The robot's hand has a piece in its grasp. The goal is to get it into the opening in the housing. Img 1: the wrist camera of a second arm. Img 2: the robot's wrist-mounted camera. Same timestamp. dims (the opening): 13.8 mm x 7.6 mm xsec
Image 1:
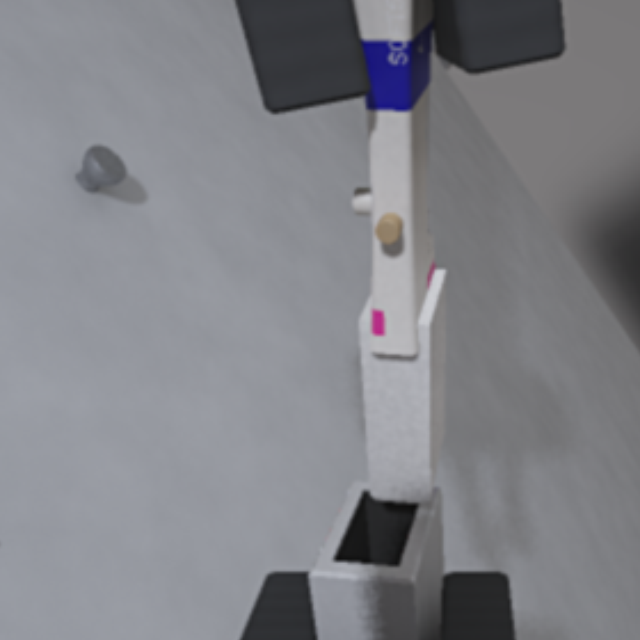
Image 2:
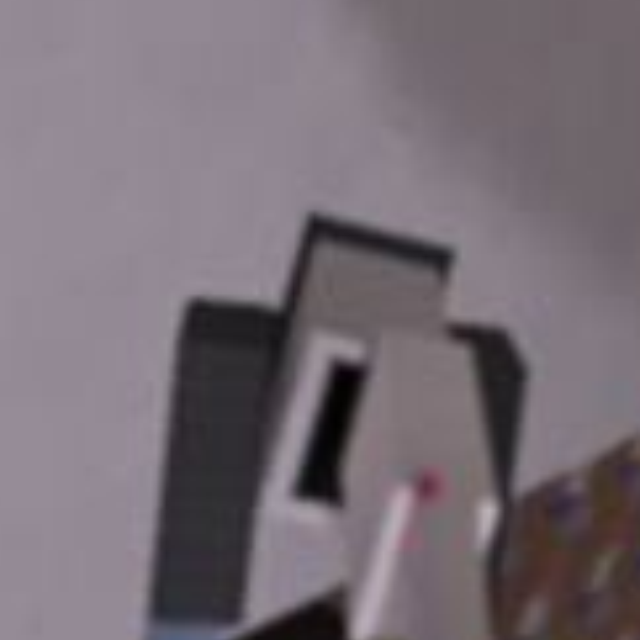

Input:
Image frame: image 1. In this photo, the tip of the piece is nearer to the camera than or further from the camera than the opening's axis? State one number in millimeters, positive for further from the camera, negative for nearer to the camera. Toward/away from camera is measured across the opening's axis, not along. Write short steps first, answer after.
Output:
Image 1: tip at (409, 470), opening at (380, 525)
Image 2: tip at (405, 398), opening at (354, 438)
Let g be the gap along the axis, d the offset away from image 1's camera, and s the offset to the right in image 1
s ≈ 4.2 mm
In image 1 it looks 6.6 mm out along the axis: 0.79 g + 0.62 d - 0.02 s = 6.6
In image 2 it looks -3.3 mm out along the axis: 0.42 g - 0.91 d + 0.01 s = -3.3
Solving: g = 4.1 mm, d = 5.6 mm
Answer: 5.6

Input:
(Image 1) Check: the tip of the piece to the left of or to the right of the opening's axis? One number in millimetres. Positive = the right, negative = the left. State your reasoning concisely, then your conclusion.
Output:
Tip at (409, 470), opening at (380, 525)
Gap along the axis ≈ 4.1 mm
Pushed straight in, it lands at (411, 496)
Its miss has a component of 33.2 px to the right
Scale that way ≈ 7.82 px/mm
Offset = 33.2 / 7.82 = 4.2 mm
Answer: 4.2

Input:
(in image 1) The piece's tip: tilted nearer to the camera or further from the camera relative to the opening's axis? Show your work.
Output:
If it were straight, the piece would be seen about 56° from end-on
It's seen about 50° from end-on
Its back end leans 56 - 50 = 6° nearer to the camera, so its tip points further from the camera
Answer: further

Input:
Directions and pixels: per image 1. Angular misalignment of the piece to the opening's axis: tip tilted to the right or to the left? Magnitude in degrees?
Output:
1° left
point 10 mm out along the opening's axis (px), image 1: (374, 458)
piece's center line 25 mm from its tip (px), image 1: (405, 297)
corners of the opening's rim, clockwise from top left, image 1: (364, 490), (420, 495), (397, 565), (334, 560)
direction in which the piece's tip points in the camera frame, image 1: [-0.01, 0.84, 0.54]
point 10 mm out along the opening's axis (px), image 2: (354, 489)
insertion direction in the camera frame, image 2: [-0.16, -0.30, 0.94]
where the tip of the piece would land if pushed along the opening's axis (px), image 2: (403, 379)
